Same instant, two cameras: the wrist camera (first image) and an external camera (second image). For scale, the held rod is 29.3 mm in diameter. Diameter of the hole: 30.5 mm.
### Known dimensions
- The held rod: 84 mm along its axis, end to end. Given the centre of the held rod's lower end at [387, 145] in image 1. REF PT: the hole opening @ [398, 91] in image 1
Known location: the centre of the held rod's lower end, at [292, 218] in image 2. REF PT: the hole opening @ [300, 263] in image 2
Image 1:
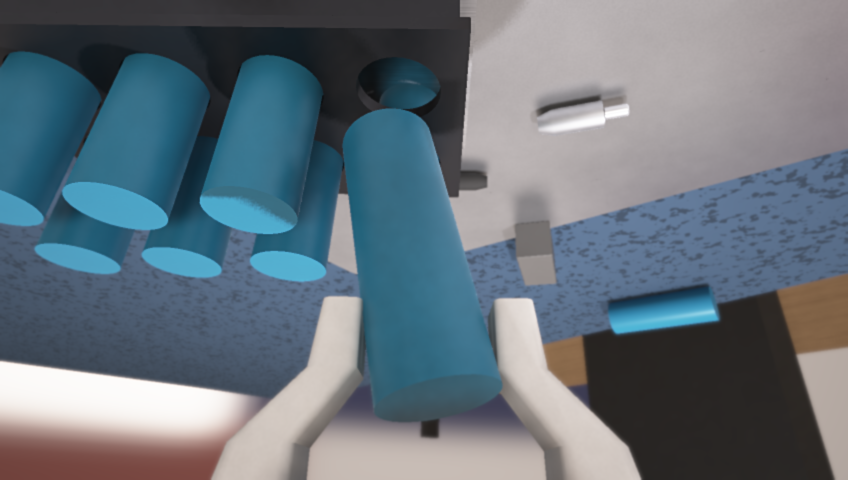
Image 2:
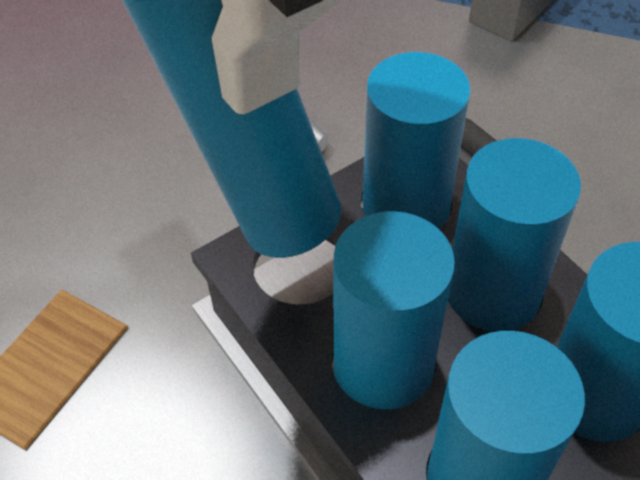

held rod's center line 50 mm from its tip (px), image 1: [413, 272]
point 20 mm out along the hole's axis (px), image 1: [394, 135]
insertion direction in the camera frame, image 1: [0.05, -0.89, 0.45]
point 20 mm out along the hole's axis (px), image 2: [298, 225]
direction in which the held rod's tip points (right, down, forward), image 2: [0.28, 0.65, 0.71]
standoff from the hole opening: 26.5 mm
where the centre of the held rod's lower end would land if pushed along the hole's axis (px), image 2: [296, 270]
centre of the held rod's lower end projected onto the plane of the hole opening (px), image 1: [393, 85]

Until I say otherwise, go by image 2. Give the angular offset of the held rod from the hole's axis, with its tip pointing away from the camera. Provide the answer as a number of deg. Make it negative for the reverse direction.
-7.1

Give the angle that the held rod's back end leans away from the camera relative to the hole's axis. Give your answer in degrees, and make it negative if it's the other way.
7.1

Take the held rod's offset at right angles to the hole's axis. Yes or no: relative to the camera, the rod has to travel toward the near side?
No

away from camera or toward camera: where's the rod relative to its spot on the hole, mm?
toward camera, 2.6 mm

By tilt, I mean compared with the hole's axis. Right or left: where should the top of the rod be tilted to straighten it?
right
